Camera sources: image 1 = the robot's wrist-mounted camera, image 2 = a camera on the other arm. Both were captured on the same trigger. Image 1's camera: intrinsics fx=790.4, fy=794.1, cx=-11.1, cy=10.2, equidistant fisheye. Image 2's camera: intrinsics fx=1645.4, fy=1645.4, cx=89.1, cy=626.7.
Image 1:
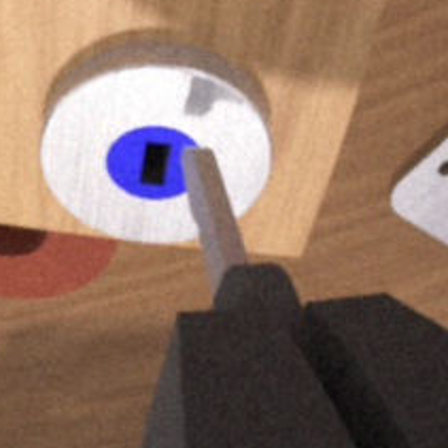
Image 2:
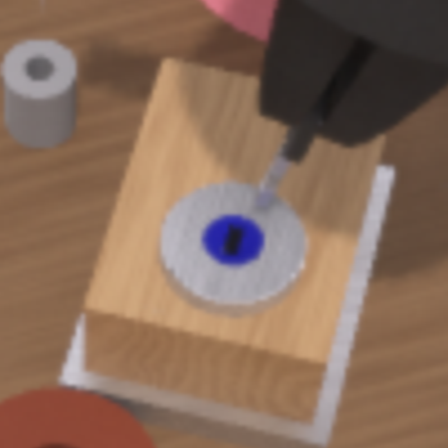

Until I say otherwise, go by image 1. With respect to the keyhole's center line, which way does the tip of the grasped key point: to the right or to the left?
Left
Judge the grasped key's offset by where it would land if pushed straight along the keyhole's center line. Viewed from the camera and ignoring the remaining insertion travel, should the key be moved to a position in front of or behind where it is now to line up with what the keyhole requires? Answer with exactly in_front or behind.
behind
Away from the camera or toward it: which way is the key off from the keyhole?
toward
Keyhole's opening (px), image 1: (155, 164)
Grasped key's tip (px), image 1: (192, 152)
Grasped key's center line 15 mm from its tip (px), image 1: (221, 253)
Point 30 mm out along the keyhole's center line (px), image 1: (138, 372)
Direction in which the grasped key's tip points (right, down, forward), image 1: [0.00, -0.52, 0.86]
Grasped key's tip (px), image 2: (261, 201)
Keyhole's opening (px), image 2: (233, 240)
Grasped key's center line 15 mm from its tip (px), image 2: (285, 155)
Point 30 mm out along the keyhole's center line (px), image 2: (247, 139)
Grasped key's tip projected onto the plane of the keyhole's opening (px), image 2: (258, 217)
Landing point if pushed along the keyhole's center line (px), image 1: (192, 124)
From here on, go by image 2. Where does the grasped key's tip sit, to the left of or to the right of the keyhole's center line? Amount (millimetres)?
Right, 4.2 mm
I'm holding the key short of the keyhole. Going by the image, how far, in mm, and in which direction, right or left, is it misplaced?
4.2 mm, right
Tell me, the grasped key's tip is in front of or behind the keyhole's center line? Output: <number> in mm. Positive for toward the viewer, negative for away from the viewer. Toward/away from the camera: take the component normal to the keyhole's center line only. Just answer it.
-6.3
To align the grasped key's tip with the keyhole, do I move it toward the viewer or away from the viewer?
Toward
